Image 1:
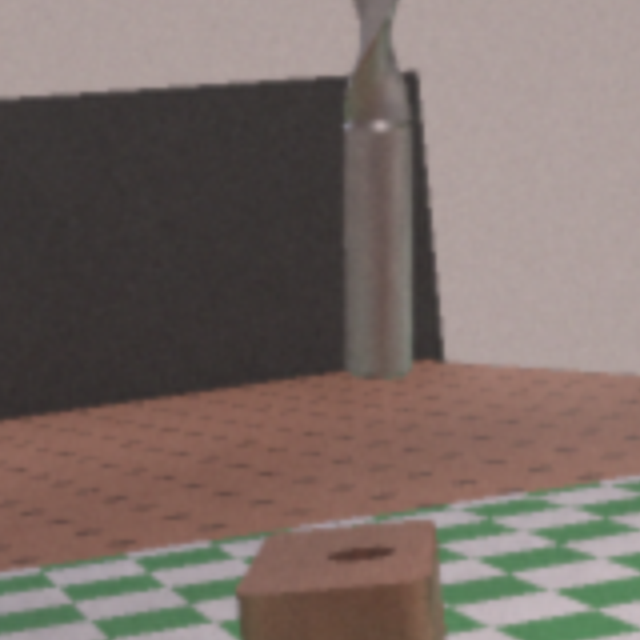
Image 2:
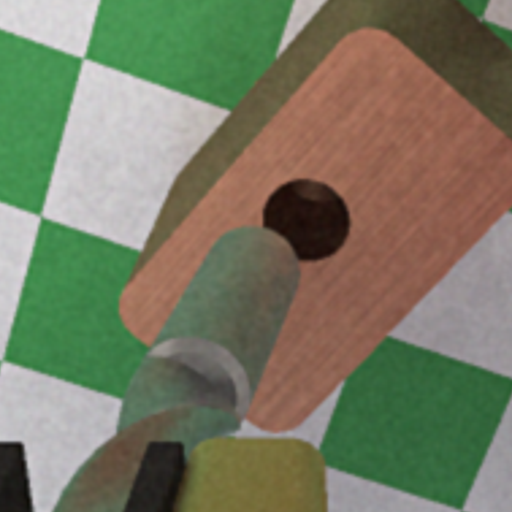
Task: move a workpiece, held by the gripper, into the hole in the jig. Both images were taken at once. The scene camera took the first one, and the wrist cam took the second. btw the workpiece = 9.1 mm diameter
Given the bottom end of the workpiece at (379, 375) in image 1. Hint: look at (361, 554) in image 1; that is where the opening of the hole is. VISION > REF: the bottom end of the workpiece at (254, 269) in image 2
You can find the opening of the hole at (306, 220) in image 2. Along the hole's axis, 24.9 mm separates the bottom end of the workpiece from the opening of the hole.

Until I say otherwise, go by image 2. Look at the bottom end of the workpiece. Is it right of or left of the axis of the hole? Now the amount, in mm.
3.8 mm left
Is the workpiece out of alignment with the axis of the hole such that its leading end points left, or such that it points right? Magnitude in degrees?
3° right
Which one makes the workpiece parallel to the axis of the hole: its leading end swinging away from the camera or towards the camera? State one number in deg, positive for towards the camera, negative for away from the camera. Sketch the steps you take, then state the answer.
If it were straight, the workpiece would be seen about 24° from end-on
It's seen about 19° from end-on
Its tail end leans 24 - 19 = 5° towards the camera, so its leading end points away from the camera
So: 5
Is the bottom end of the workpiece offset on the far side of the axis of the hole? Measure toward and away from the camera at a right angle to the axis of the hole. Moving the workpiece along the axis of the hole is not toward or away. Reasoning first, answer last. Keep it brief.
Image 2: leading end at (254, 269), hole at (306, 220)
Image 1: leading end at (379, 375), hole at (361, 554)
Let g be the gap along the axis, d the offset away from image 2's camera, and s the offset to the right in image 2
s ≈ -3.8 mm
In image 2 it looks 5.7 mm out along the axis: 0.37 g + 0.93 d + 0.02 s = 5.7
In image 1 it looks 24.1 mm out along the axis: 0.98 g + 0.17 d - 0.07 s = 24.1
Solving: g = 25.0 mm, d = -3.7 mm
So: no
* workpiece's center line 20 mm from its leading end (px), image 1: (378, 228)
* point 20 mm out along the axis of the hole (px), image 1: (347, 412)
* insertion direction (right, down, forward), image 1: [0.10, 0.99, 0.13]
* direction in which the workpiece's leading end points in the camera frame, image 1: [0.01, 0.98, 0.20]
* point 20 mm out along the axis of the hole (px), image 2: (288, 294)
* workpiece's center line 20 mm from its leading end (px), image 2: (220, 336)
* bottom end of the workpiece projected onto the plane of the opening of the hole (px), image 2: (280, 180)
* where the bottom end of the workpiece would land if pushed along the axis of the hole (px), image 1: (397, 553)
